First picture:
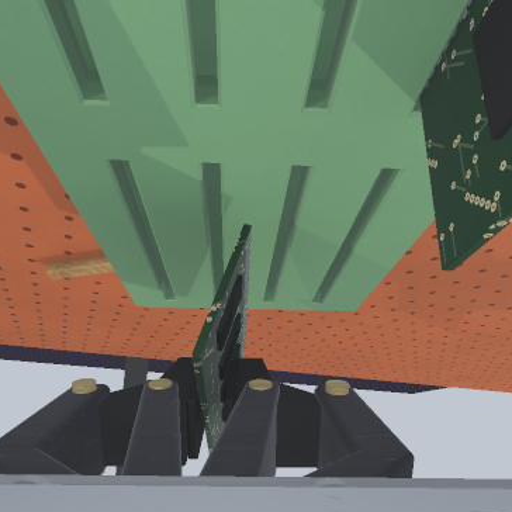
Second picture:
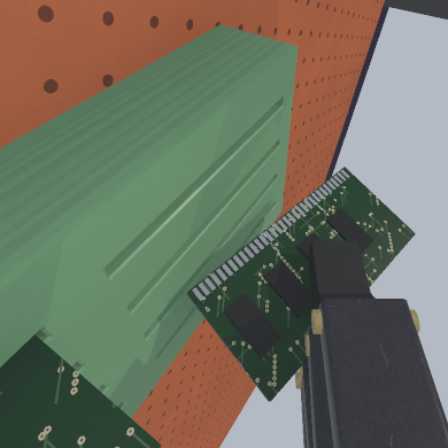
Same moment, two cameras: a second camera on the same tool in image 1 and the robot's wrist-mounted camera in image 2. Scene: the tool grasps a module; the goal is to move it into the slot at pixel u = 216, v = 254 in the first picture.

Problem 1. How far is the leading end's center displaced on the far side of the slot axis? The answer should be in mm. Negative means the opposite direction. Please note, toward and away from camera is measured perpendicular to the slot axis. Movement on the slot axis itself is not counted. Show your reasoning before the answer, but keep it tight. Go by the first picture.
The first picture: leading end at (244, 315), slot at (216, 254)
The second picture: leading end at (277, 220), slot at (225, 239)
Let g be the gap along the axis, d the offset away from the first picture's camera, and s the offset to the right in the first picture
s ≈ 7.8 mm
In the first picture it looks 16.2 mm out along the axis: 0.89 g + 0.45 d - 0.02 s = 16.2
In the second picture it looks -12.8 mm across the axis (down is positive): -0.89 d - 0.46 s = -12.8
Solving: g = 13.1 mm, d = 10.4 mm
=> 10.4
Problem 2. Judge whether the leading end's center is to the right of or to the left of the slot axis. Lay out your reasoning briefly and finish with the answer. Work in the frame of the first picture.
Leading end at (244, 315), slot at (216, 254)
Gap along the axis ≈ 13.0 mm
Pushed straight in, it lands at (244, 272)
Its miss has a component of 28.5 px to the right
Scale that way ≈ 3.66 px/mm
Offset = 28.5 / 3.66 = 7.8 mm
=> right
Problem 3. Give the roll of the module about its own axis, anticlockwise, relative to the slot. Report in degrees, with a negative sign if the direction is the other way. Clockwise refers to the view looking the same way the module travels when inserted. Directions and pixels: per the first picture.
3
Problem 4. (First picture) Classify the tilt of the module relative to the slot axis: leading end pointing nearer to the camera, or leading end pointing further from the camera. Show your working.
If it were straight, the module would be seen about 71° from end-on
It's seen about 57° from end-on
Its back end leans 71 - 57 = 14° nearer to the camera, so its leading end points further from the camera
=> further
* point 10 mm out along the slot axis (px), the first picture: (215, 290)
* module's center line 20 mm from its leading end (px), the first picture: (222, 378)
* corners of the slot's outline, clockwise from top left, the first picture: (200, 164), (220, 165), (224, 302), (214, 302)
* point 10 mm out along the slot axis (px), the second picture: (251, 254)
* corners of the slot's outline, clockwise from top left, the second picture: (278, 171), (278, 177), (147, 339), (144, 334)
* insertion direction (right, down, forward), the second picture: [-0.86, -0.38, 0.35]
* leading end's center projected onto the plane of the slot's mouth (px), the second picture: (242, 203)
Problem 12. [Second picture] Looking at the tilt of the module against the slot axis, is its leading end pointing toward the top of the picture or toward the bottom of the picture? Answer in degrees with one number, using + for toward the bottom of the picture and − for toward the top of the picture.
-20
